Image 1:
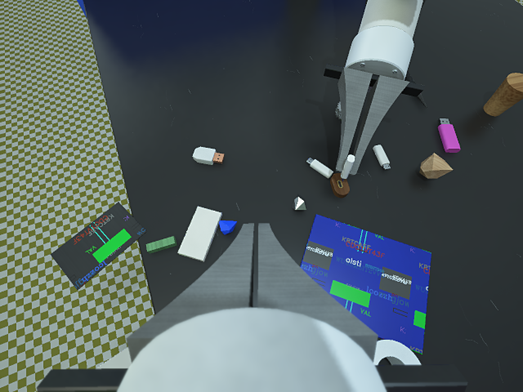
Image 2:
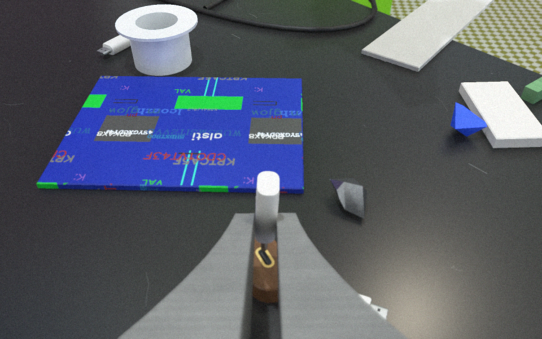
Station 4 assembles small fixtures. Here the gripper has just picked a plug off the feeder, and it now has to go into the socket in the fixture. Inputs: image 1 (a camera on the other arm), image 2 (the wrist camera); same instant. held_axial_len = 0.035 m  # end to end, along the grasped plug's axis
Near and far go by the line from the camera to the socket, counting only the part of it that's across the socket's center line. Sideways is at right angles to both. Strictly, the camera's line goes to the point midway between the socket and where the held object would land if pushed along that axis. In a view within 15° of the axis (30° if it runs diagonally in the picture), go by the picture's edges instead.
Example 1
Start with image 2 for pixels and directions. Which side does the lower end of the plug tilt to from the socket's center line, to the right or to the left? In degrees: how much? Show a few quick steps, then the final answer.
Lower end at (264, 242)
30 mm back along its center line: (267, 193)
If it were straight, that would be at (262, 185)
The difference has a component of 4.9 px to the right
At about 2.92 px/mm, that's 4.9 / 2.92 = 1.7 mm
Its rear end leans asin(1.7 / 30) = 3° that way, so its lower end points to the left
=> 3° left

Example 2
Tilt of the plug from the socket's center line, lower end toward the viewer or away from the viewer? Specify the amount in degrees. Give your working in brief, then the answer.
Lower end at (264, 242)
30 mm back along its center line: (267, 193)
If it were straight, that would be at (262, 185)
The difference has a component of 7.6 px toward the viewer
At about 2.01 px/mm, that's 7.6 / 2.01 = 3.8 mm
Its rear end leans asin(3.8 / 30) = 7° that way, so its lower end points away from the viewer
=> 7° away

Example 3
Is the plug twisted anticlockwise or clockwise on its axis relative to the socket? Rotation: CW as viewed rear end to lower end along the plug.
clockwise
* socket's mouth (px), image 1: (339, 184)
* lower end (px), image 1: (342, 179)
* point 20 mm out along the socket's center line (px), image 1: (344, 175)
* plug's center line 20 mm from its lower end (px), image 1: (347, 167)
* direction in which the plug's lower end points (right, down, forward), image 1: [0.01, 0.55, 0.83]
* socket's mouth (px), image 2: (264, 257)
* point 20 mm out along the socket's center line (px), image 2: (264, 223)
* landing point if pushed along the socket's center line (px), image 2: (264, 259)
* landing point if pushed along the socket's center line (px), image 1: (340, 183)

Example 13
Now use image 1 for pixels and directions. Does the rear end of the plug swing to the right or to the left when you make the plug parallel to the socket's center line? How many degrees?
5° right

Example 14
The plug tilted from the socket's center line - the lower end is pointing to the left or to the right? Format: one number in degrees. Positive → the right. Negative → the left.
5
